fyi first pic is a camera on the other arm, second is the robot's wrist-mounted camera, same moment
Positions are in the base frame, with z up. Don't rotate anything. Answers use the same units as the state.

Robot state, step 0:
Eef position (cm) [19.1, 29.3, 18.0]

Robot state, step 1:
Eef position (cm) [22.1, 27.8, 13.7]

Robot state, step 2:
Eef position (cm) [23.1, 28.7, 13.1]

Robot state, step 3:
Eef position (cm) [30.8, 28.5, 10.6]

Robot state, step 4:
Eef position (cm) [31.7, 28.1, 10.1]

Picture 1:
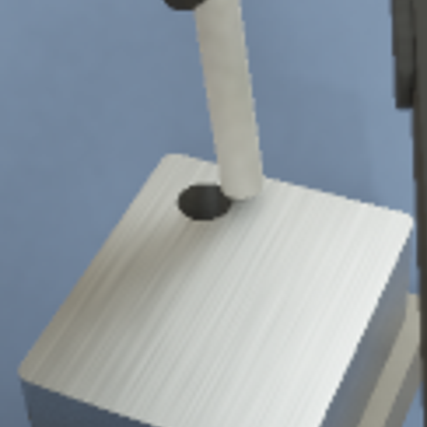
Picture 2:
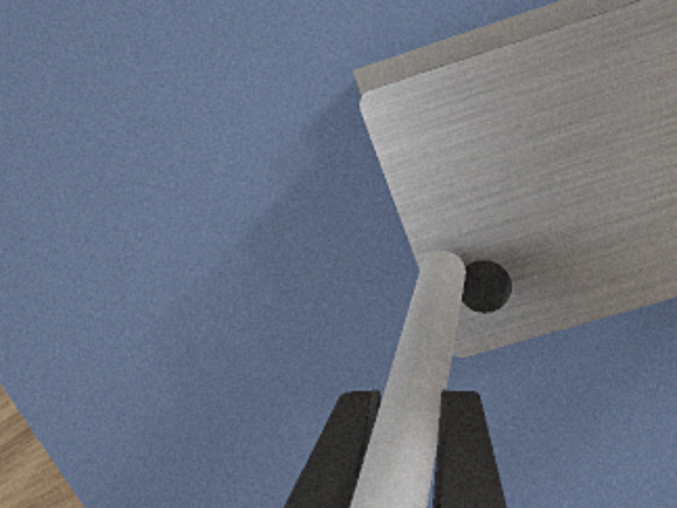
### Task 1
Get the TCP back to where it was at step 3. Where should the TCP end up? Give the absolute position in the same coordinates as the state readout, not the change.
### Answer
[30.8, 28.5, 10.6]
